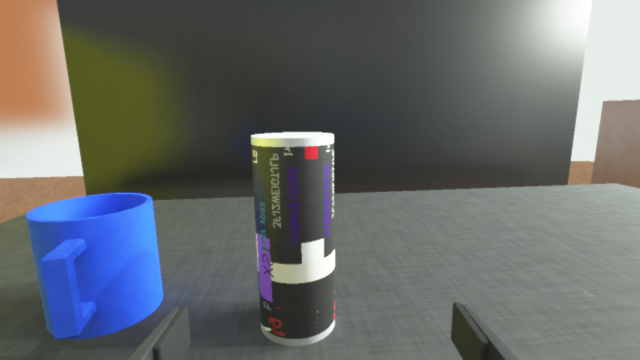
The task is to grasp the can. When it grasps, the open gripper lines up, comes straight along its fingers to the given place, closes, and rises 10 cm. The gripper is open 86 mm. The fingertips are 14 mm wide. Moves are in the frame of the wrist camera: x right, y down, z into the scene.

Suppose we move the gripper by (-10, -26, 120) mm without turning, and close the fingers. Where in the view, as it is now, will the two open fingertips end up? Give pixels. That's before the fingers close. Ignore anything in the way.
(242, 211) and (369, 209)

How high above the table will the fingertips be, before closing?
83 mm

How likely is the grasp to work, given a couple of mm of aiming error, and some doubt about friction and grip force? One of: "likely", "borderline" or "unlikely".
likely
